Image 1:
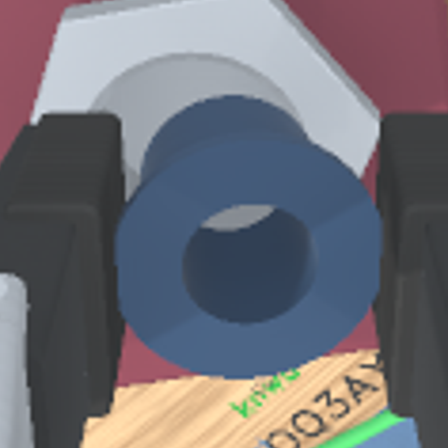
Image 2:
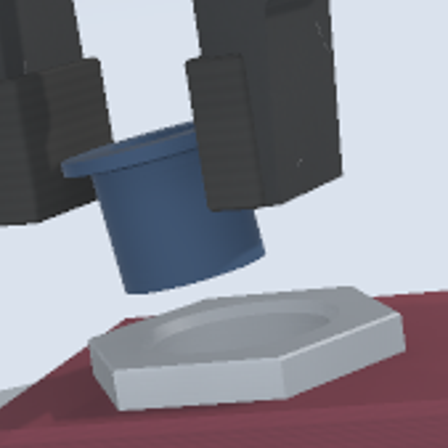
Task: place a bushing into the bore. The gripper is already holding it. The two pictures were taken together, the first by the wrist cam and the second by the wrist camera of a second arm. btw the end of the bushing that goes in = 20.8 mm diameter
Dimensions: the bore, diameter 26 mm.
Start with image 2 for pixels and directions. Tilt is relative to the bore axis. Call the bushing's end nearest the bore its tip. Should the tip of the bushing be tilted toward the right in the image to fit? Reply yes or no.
no
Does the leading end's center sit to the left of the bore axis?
yes
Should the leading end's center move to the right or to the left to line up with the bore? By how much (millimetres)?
right, 5.1 mm
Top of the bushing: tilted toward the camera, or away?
Away
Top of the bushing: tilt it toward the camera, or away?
Toward
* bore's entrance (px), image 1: (193, 161)
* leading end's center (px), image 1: (229, 177)
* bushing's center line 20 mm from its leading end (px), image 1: (250, 264)
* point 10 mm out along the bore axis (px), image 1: (190, 199)
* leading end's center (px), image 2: (195, 272)
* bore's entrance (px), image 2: (240, 325)
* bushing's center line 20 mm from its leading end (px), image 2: (157, 137)
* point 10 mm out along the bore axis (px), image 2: (229, 257)
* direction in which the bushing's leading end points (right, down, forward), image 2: [0.26, 0.95, 0.16]
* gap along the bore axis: 8.6 mm
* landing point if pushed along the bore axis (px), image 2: (205, 330)
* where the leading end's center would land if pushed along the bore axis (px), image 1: (230, 144)
